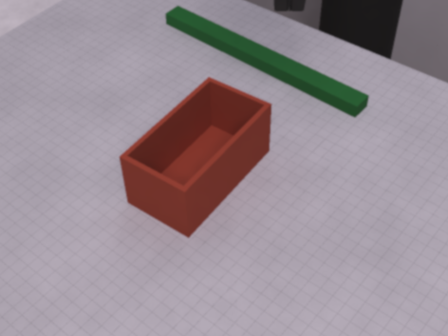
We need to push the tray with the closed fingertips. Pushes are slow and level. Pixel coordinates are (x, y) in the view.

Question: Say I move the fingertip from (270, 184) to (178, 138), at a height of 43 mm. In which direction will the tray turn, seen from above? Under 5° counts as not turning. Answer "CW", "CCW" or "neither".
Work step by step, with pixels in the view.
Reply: In the view, it goes mostly left.
The center of mass is at (199, 157). Projected to the push's height, it's at (198, 136).
The push's line passes below the center of mass.
Pushing left, below the center of mass, turns it clockwise.
Answer: CW
